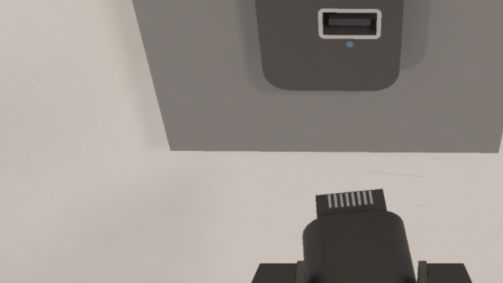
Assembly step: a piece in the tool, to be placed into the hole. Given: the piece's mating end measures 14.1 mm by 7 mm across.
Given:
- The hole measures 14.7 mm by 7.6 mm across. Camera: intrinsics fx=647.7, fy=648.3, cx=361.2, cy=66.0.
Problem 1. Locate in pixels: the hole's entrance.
(349, 24)
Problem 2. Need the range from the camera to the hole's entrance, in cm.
17.5 cm
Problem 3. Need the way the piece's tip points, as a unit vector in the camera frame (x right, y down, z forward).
[-0.12, -0.60, 0.79]
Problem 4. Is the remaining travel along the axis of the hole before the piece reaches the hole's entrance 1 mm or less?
no
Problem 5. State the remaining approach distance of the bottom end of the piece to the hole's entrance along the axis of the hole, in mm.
55 mm
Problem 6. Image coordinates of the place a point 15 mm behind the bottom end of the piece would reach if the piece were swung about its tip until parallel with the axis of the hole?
(348, 264)
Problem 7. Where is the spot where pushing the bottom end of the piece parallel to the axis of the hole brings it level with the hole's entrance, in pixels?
(352, 43)
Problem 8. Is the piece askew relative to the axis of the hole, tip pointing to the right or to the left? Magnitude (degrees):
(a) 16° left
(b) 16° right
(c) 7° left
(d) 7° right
c
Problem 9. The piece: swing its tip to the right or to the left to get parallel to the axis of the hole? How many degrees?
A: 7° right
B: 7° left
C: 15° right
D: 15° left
A
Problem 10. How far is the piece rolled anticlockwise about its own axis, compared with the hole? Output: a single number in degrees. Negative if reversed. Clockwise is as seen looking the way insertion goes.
1
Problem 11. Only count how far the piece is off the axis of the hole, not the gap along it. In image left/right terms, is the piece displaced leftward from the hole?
No
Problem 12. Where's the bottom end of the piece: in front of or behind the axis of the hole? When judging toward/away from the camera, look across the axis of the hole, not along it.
behind
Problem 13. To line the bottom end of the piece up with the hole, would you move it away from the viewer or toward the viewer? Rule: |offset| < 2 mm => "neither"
toward
